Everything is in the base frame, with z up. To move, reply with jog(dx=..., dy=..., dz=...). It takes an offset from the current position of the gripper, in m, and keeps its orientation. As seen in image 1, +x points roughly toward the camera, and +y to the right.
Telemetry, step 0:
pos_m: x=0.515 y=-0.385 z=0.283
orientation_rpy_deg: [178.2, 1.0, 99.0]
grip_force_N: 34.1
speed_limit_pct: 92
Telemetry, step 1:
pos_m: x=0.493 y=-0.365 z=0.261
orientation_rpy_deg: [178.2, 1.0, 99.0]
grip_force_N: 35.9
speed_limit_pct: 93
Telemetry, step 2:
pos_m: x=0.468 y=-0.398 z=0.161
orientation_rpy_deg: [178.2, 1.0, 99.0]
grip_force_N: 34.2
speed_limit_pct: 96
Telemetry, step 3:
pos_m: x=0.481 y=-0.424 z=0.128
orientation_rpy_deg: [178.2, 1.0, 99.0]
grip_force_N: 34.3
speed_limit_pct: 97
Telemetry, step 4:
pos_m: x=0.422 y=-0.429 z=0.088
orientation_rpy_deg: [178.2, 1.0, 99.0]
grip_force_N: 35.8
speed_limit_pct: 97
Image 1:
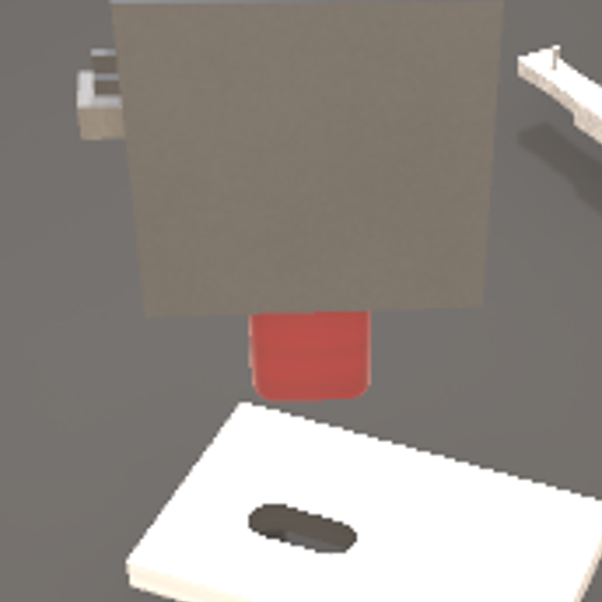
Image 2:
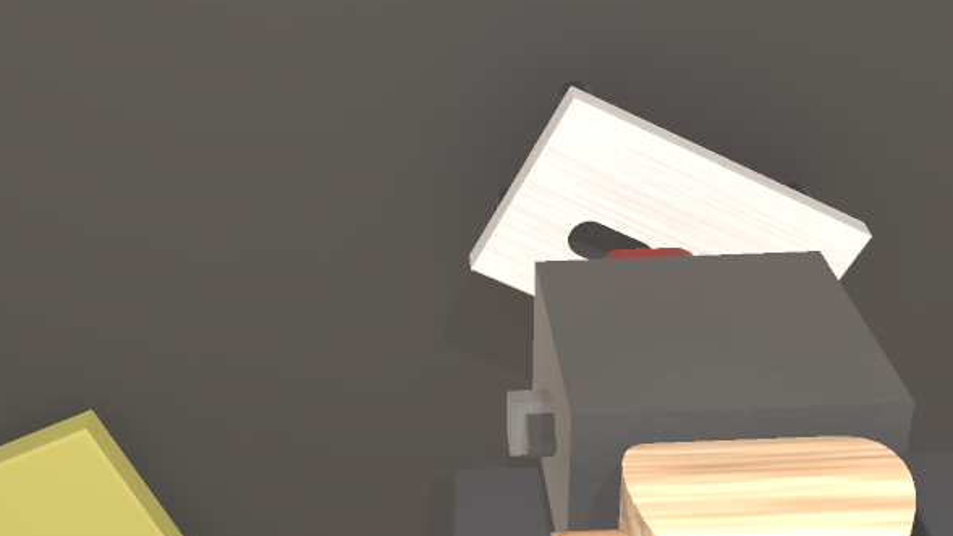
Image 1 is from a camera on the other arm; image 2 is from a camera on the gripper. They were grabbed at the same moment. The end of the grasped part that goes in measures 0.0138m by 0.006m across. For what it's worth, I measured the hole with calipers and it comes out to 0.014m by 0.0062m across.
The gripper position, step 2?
x=0.468 y=-0.398 z=0.161
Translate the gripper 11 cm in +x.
jog(dx=0.110, dy=0.000, dz=0.000)
